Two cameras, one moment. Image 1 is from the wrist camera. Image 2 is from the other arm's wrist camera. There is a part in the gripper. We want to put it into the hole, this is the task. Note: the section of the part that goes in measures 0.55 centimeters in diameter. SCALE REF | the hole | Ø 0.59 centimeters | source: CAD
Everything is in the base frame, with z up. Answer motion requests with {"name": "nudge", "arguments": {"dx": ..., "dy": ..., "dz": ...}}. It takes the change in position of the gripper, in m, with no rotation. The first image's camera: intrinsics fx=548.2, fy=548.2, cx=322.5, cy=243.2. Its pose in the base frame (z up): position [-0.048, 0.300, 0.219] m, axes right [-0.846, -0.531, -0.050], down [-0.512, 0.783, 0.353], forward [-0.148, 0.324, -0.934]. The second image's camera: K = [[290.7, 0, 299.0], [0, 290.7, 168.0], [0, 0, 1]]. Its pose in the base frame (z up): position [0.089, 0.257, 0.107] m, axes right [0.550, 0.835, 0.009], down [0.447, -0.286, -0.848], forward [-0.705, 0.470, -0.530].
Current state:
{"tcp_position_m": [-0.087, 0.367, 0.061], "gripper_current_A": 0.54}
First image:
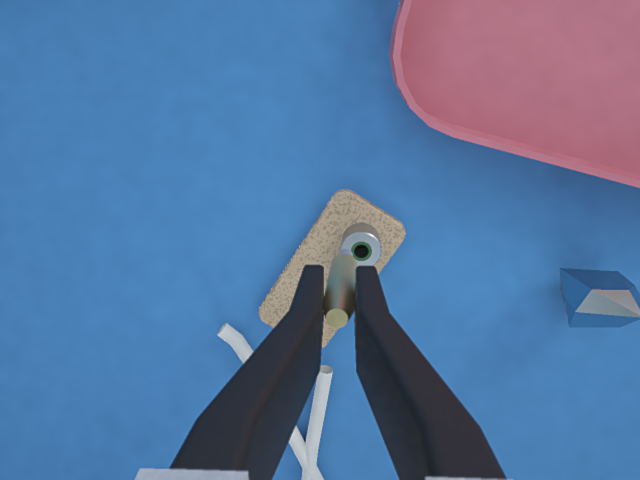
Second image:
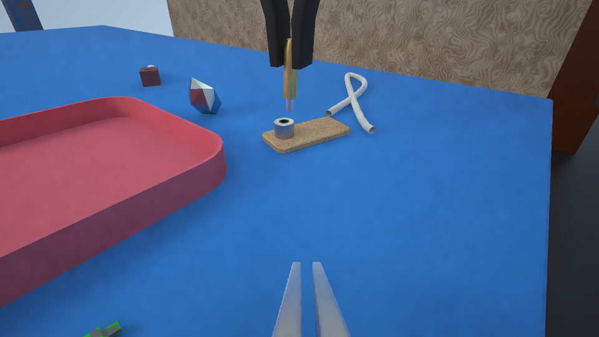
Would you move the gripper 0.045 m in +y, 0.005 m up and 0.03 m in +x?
{"name": "nudge", "arguments": {"dx": 0.030, "dy": 0.045, "dz": 0.005}}
